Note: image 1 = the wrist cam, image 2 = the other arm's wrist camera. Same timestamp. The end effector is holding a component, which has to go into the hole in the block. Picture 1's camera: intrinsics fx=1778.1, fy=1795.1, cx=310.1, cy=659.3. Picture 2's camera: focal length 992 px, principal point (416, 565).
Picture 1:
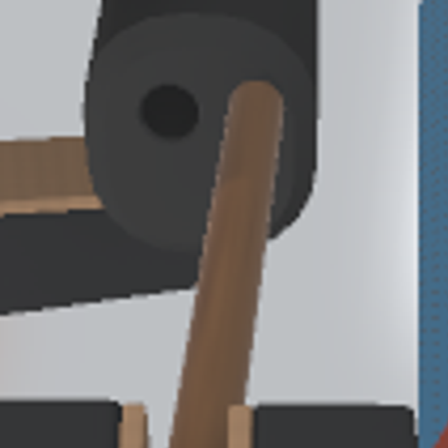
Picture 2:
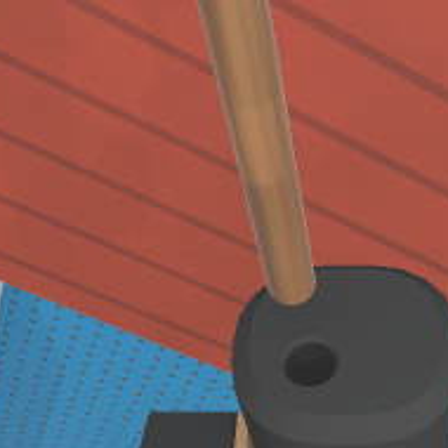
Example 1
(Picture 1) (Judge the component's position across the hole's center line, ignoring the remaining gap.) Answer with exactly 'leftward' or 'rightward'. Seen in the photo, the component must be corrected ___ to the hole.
leftward

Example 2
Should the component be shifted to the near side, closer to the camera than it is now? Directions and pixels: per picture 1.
No

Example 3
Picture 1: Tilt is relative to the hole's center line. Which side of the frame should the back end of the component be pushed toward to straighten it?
Right

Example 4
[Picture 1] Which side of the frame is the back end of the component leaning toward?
Left
